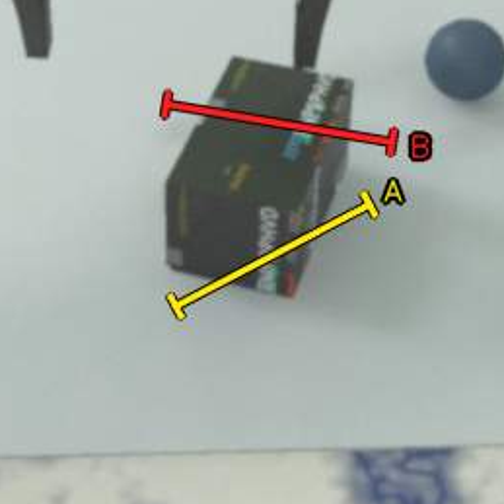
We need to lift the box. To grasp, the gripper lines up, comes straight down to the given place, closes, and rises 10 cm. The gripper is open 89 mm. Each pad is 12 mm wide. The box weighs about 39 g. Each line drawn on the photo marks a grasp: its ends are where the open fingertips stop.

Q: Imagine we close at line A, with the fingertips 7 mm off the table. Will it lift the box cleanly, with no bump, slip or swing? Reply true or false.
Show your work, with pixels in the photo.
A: Open fingertips: [175, 306] and [369, 204]
Way in: clear.
The fingers overlap it by 34 mm from their tips.
They meet a corner or a slope.
That's too steep for friction to hold.
Answer: false
